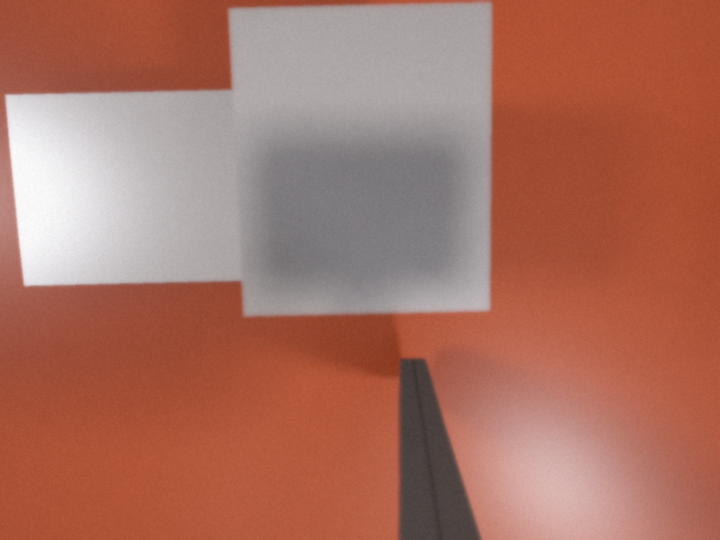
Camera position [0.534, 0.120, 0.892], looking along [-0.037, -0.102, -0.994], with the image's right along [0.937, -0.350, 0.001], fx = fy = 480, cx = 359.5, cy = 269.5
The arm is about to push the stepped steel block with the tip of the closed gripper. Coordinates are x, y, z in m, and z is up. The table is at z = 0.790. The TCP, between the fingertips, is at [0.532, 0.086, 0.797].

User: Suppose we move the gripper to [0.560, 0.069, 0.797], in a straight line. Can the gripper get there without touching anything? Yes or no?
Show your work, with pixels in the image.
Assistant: Path of the gripper's tip: [410, 376] to [564, 406]
Height above the table: 0.007 m to 0.007 m
Nothing is in the way.
Answer: Yes
